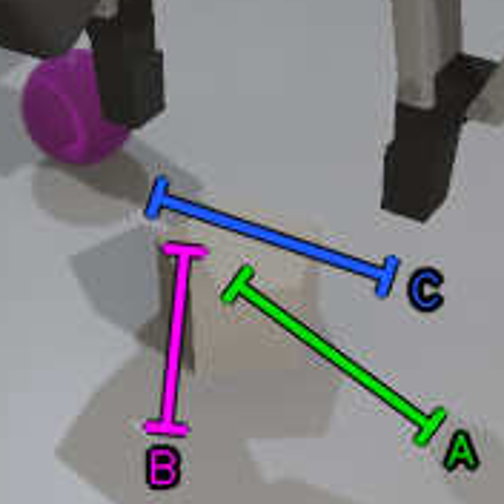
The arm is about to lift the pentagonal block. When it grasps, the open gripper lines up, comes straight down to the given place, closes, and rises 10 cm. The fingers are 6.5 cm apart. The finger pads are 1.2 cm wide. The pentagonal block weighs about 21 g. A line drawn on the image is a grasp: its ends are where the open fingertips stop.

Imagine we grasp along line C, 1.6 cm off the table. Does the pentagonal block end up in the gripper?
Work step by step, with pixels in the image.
Open fingertips: [156, 197] and [387, 276]
Way in: clear.
The fingers overlap it by 0.8 cm from their tips.
Width at the pads: 2.7 cm
Once gripped, the pads press on it about 20° from head-on.
Weight: about 21 g
Center of mass: [241, 288], 1.5 cm horizontally from the middle of where it's gripped
The pads can hold that.
Answer: Yes
